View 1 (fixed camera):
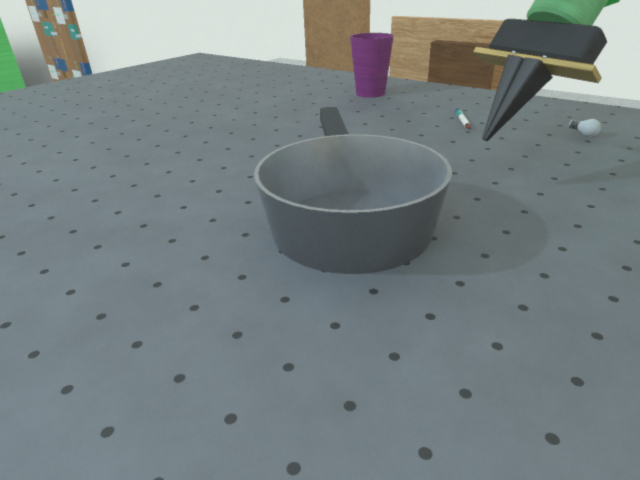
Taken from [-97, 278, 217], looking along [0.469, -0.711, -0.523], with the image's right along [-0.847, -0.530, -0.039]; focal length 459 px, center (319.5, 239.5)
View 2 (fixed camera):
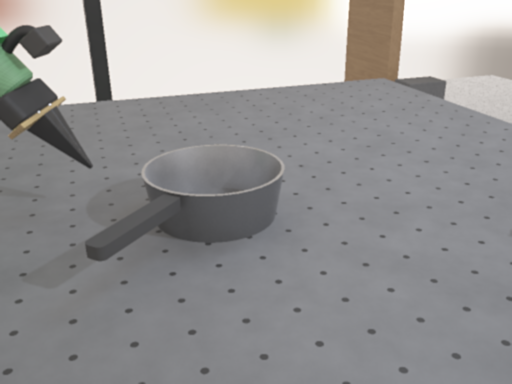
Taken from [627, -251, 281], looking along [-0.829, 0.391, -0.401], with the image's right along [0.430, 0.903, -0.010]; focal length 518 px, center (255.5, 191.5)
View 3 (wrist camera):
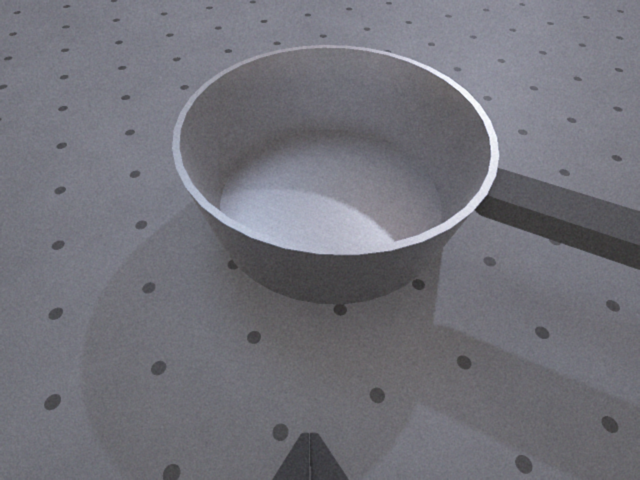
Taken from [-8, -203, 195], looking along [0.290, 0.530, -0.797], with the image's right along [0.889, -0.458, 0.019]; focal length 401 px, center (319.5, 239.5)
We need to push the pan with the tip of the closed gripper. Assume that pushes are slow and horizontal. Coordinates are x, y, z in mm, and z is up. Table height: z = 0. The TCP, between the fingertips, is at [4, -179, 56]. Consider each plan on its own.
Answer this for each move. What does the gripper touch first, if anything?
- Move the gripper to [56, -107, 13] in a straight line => The pan
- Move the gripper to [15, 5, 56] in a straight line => The pan
